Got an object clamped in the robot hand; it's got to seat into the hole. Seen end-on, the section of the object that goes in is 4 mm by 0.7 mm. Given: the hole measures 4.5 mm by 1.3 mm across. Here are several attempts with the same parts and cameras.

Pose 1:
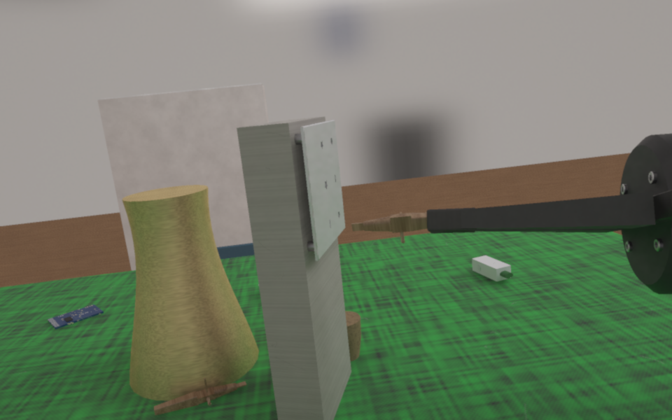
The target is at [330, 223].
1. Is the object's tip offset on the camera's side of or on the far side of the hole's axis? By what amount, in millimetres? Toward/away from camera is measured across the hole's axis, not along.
8.5 mm to the camera's side

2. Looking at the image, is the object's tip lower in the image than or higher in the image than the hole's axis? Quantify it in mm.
2.2 mm lower

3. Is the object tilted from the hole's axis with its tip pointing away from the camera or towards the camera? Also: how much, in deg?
0°
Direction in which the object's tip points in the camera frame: [-0.96, 0.10, 0.25]

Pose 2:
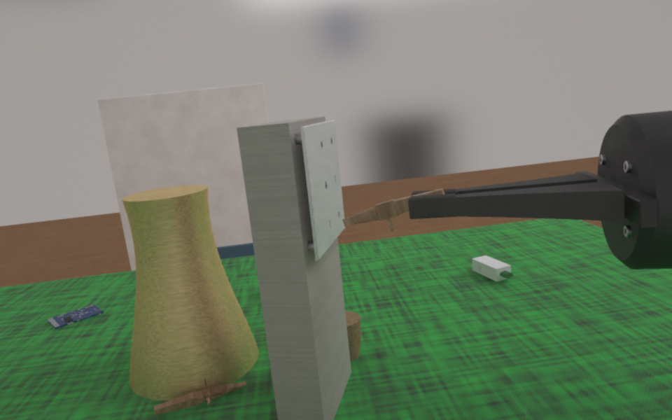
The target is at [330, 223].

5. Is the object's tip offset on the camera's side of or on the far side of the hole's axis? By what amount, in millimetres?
2.7 mm to the far side

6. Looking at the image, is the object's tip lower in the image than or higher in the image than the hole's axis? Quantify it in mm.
0.1 mm higher

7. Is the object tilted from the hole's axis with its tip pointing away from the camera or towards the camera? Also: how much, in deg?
11° away
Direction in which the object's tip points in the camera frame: [-0.87, 0.27, 0.41]

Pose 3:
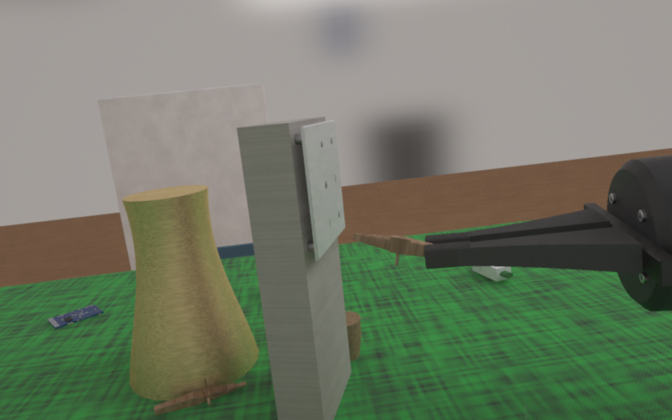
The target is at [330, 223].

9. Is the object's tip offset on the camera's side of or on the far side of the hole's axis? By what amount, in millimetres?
1.5 mm to the far side

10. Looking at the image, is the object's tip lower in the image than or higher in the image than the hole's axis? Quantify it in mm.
7.1 mm lower

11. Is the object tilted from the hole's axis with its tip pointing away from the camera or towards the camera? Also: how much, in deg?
4° away
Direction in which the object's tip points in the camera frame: [-0.94, -0.15, 0.31]

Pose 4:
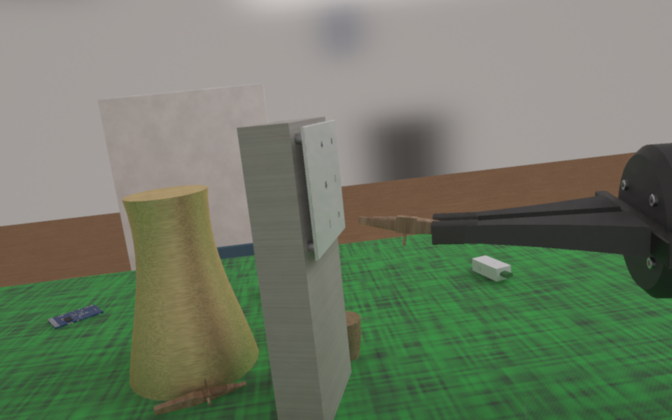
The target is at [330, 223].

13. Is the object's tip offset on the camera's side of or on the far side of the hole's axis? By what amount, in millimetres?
0.5 mm to the far side

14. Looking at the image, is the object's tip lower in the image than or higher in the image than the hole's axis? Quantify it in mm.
1.1 mm higher

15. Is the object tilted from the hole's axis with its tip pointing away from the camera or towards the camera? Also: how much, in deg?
2° away
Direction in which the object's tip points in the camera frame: [-0.95, -0.08, 0.29]

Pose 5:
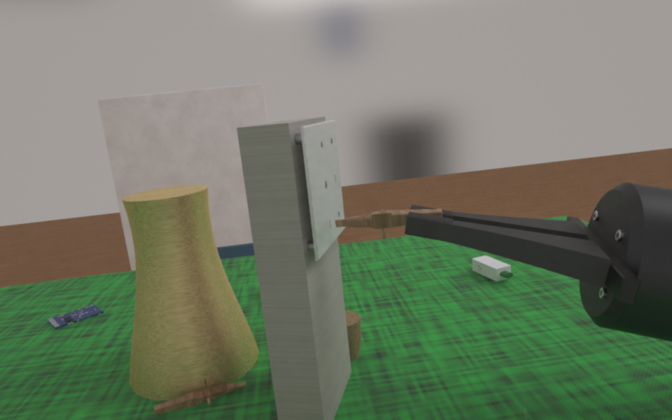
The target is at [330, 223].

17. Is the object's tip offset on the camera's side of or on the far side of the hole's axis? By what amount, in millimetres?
0.0 mm

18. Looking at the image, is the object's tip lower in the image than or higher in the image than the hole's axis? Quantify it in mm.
0.0 mm

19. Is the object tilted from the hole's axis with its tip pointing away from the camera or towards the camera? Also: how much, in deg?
1° towards
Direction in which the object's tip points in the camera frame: [-0.97, 0.09, 0.23]
